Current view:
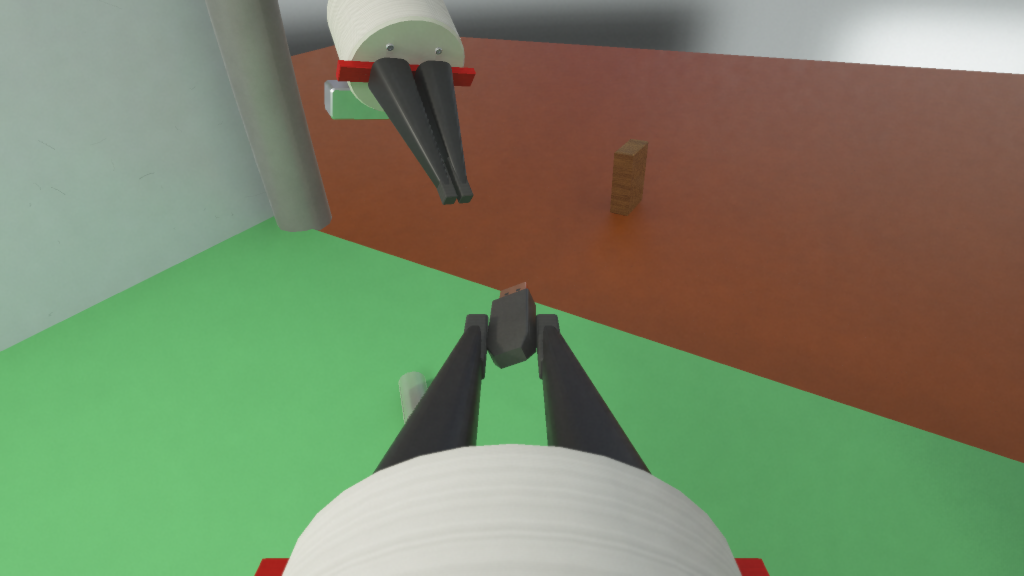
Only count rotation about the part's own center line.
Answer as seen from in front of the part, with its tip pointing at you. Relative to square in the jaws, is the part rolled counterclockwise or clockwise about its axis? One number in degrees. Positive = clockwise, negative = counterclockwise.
23
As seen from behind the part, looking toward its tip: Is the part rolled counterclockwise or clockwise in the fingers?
counterclockwise
